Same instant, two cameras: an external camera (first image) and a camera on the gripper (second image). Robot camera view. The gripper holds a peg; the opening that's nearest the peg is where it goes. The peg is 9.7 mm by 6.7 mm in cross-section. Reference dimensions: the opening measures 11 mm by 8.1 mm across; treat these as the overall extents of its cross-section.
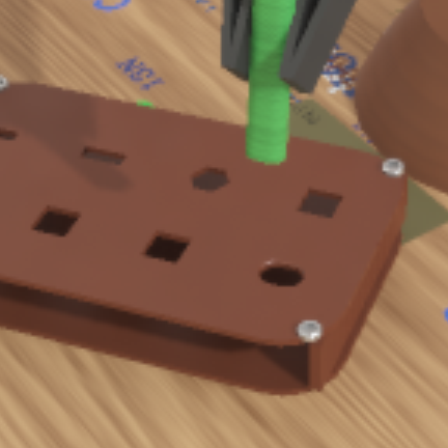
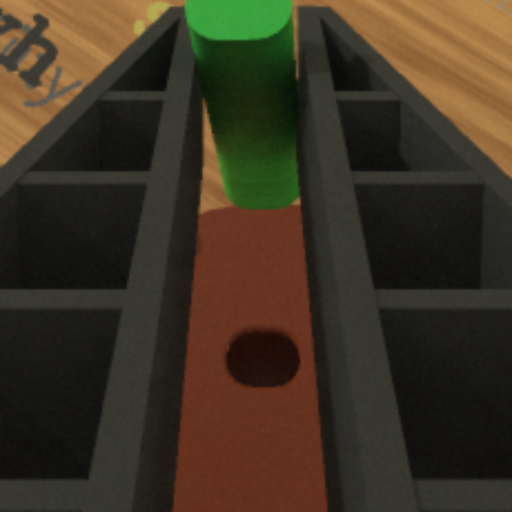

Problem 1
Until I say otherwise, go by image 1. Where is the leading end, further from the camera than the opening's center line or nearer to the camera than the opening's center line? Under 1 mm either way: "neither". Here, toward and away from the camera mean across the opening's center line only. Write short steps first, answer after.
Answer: Image 1: leading end at (265, 153), opening at (281, 273)
Image 2: leading end at (263, 182), opening at (263, 357)
Let g be the gap along the axis, d the offset away from image 1's camera, and s the offset to the right in image 1
s ≈ -2.9 mm
In image 1 it looks 27.8 mm out along the axis: 0.75 g + 0.66 d = 27.8
In image 2 it looks 20.1 mm out along the axis: 0.26 g - 0.88 d - 0.39 s = 20.1
Solving: g = 44.5 mm, d = -8.4 mm
So: Nearer
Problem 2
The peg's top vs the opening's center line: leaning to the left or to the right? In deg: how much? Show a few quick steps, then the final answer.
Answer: Leading end at (265, 153)
30 mm back along its center line: (272, 45)
If it were straight, that would be at (262, 48)
The difference has a component of 9.8 px to the right
At about 4.45 px/mm, that's 9.8 / 4.45 = 2.2 mm
Its top leans asin(2.2 / 30) = 4° that way, so its leading end points to the left
So: Right, 4°
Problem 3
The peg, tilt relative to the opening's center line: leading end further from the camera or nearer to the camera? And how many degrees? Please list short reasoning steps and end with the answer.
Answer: If it were straight, the peg would be seen about 52° from end-on
It's seen about 54° from end-on
Its top leans 54 - 52 = 2° further from the camera, so its leading end points nearer to the camera
So: Nearer, 2°
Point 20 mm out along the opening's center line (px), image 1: (279, 212)
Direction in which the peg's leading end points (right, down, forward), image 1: [-0.06, 0.85, 0.53]
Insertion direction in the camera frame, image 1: [0.01, 0.83, 0.56]
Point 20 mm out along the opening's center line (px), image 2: (264, 316)
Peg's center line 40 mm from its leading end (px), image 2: (244, 45)
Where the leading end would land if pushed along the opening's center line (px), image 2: (260, 297)
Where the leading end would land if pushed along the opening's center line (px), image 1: (270, 296)
